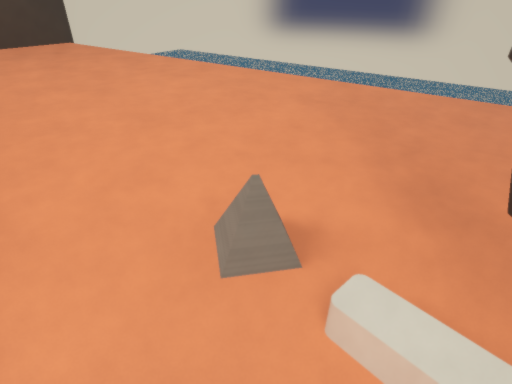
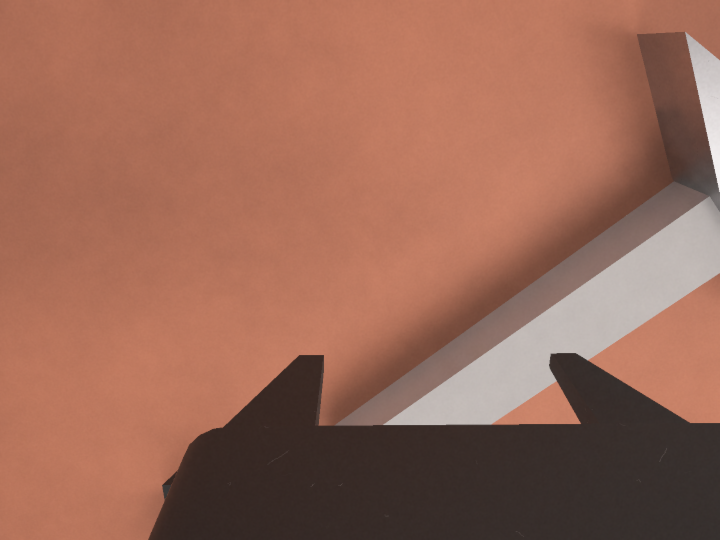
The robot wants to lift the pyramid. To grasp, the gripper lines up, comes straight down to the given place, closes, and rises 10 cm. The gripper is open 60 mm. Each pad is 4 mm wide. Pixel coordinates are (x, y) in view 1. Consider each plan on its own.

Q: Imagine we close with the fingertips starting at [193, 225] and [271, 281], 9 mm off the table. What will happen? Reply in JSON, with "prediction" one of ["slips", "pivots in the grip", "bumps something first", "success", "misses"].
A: {"prediction": "slips"}

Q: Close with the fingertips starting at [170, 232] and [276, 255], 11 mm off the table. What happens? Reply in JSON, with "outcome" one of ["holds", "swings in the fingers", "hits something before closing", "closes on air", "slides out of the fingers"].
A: {"outcome": "slides out of the fingers"}

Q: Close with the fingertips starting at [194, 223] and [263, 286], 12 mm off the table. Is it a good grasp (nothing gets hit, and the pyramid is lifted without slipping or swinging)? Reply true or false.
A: false
